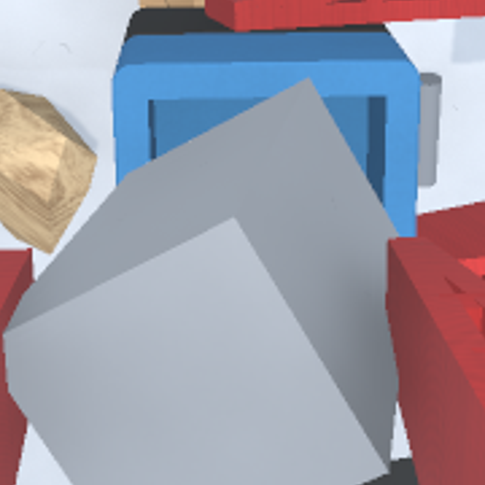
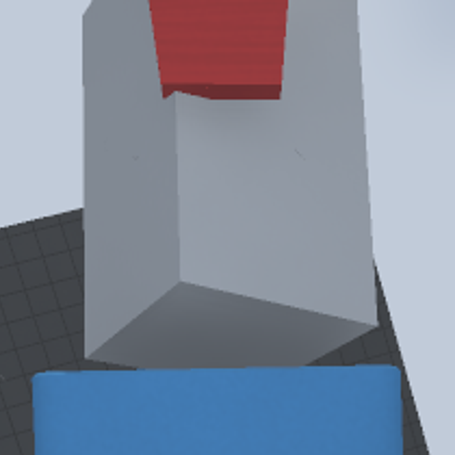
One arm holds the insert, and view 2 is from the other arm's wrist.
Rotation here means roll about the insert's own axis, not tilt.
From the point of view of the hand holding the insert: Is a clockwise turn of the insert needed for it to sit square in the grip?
yes
